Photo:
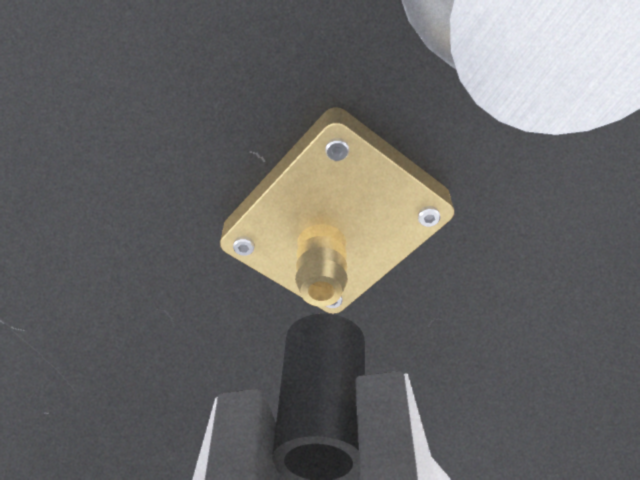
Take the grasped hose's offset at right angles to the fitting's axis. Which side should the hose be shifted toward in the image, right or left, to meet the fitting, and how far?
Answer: Left, 1.0 mm

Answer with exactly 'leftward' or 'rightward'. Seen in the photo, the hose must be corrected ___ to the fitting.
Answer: leftward

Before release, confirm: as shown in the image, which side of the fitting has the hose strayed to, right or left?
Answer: Right

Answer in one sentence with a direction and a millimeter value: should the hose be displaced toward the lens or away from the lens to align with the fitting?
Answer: It should be displaced 3.9 mm toward the lens.

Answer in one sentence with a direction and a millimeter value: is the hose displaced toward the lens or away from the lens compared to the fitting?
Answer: It is displaced 3.9 mm away from the lens.

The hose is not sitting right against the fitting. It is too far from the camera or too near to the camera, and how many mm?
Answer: Too far from the camera, by 3.9 mm.

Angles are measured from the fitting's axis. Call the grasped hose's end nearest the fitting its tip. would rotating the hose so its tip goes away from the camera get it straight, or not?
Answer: yes

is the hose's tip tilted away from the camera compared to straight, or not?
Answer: no

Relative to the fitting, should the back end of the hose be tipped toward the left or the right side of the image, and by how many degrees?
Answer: Toward the right side, 2 degrees

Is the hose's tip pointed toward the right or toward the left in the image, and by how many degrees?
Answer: Toward the right, 2°
